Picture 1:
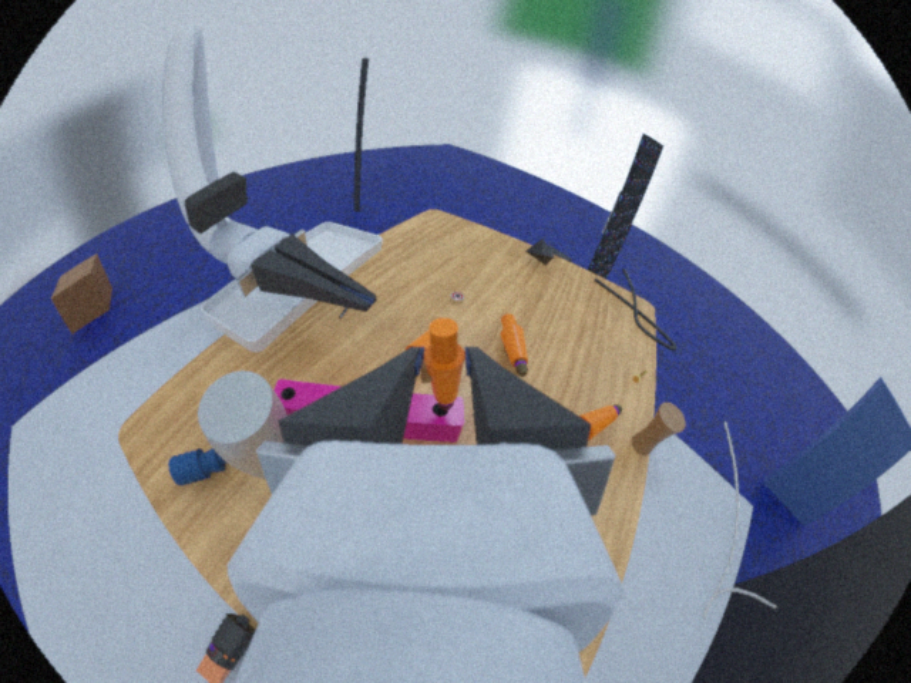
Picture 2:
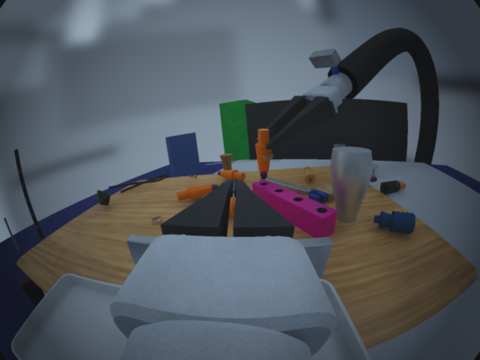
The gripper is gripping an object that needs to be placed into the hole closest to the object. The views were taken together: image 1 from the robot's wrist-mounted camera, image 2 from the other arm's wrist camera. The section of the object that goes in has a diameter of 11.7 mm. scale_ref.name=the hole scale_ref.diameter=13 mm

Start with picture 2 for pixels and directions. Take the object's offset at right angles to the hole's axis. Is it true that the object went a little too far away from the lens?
Yes
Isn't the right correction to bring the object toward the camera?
Yes
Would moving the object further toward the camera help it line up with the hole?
Yes
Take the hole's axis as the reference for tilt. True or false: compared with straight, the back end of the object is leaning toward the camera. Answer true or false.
true
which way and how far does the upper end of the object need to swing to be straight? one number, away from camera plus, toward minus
+8°
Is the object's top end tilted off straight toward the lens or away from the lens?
Toward the lens, 8 degrees.
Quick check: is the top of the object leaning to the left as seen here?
No.
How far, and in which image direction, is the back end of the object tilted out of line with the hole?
4° to the right
